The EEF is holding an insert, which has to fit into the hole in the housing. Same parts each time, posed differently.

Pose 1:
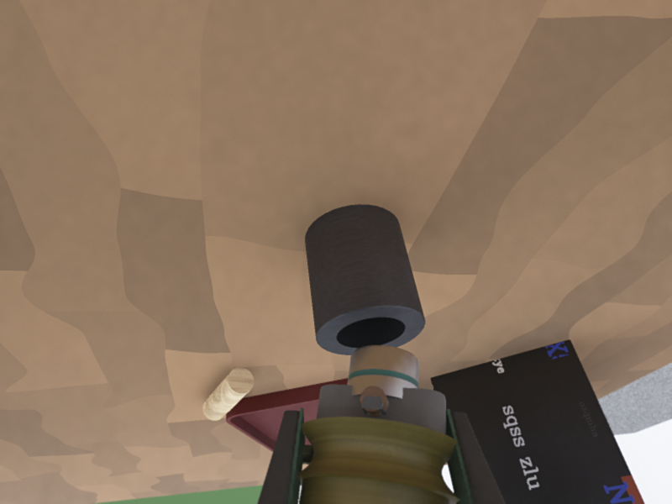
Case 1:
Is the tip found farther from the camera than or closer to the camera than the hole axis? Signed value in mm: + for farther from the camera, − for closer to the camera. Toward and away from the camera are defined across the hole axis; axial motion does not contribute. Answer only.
-4.7
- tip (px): (384, 358)
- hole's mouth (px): (370, 333)

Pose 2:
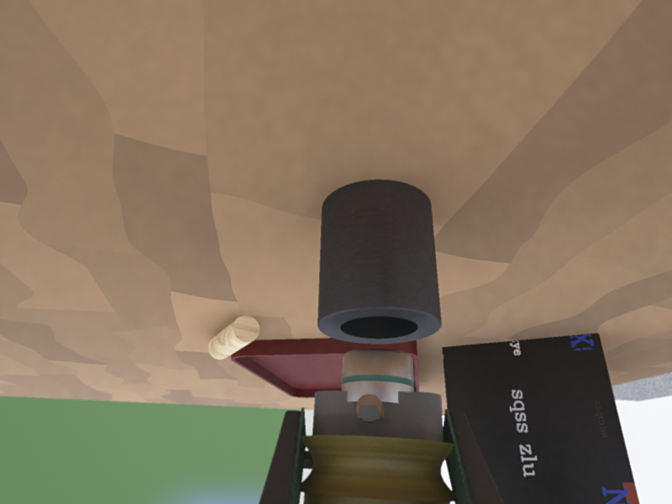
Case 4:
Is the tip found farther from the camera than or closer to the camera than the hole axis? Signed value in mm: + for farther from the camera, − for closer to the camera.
6.0
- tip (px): (377, 356)
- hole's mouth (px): (378, 328)

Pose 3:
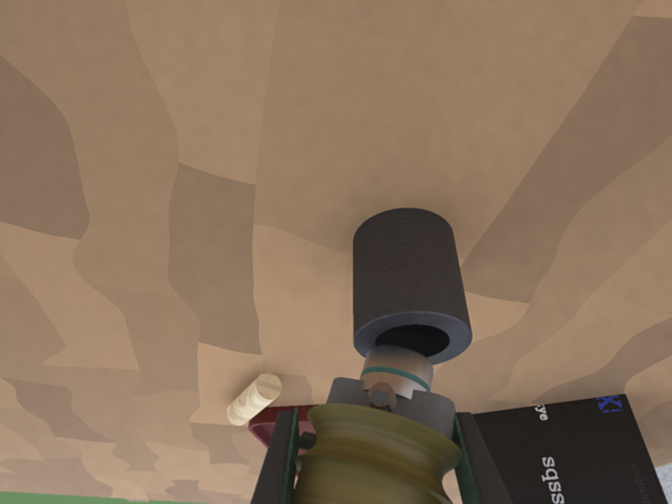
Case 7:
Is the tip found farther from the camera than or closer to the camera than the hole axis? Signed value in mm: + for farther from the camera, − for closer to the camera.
2.6
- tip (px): (400, 361)
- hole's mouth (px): (412, 343)

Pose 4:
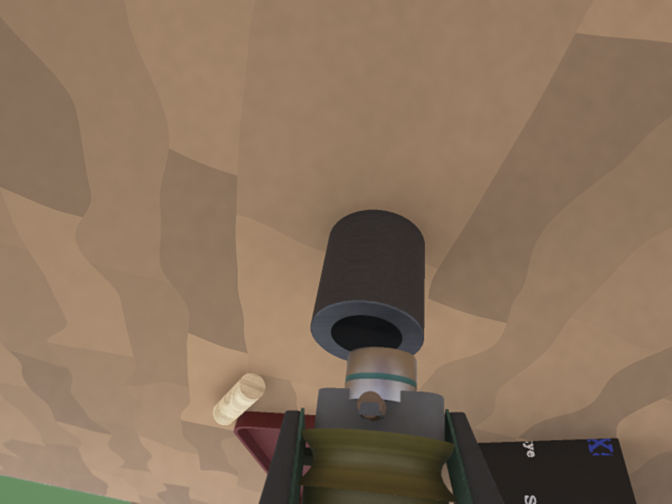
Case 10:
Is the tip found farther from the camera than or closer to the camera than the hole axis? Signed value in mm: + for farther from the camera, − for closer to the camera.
-2.1
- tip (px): (382, 357)
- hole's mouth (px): (366, 336)

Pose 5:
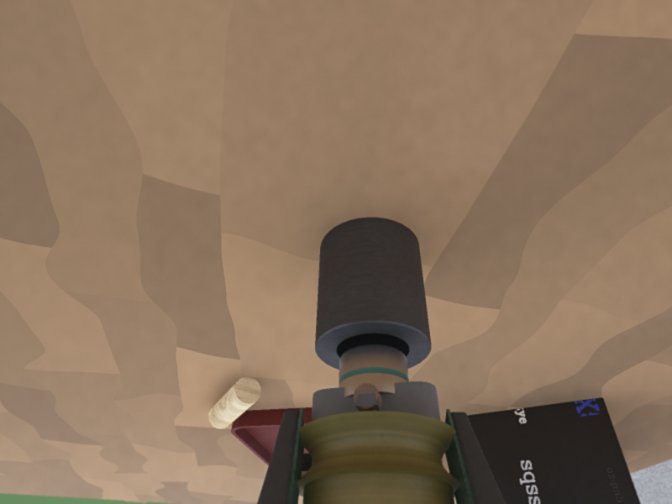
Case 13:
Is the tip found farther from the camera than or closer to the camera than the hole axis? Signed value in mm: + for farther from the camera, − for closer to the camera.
0.0
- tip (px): (373, 359)
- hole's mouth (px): (372, 351)

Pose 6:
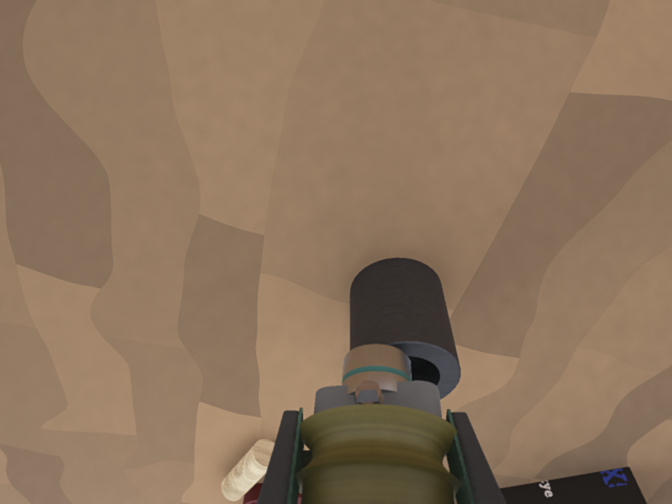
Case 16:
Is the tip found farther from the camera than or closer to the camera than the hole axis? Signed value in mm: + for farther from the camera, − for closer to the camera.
-12.1
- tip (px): (376, 360)
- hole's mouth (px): (405, 378)
